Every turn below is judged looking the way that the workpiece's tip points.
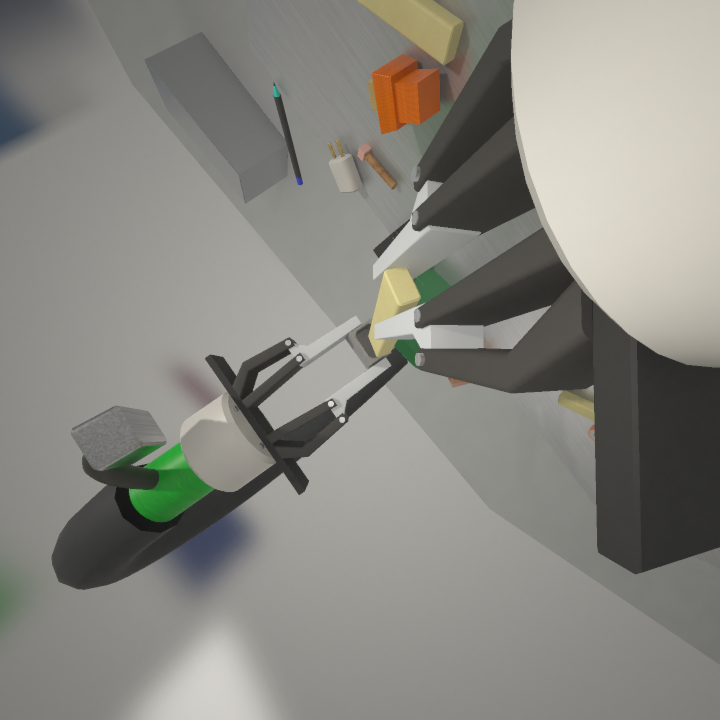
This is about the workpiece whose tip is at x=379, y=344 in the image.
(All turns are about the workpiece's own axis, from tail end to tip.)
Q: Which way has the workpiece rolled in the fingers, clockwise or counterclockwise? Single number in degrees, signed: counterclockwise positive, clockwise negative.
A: 19
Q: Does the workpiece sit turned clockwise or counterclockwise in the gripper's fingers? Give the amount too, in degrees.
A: 19 deg counterclockwise
